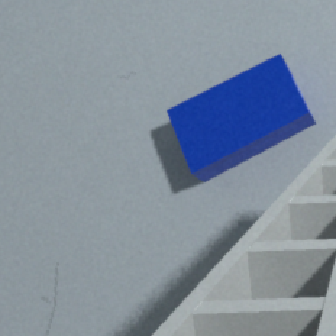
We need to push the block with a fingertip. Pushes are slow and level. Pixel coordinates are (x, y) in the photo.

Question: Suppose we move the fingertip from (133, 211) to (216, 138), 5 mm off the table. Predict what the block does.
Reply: It slides along with almost no turn.
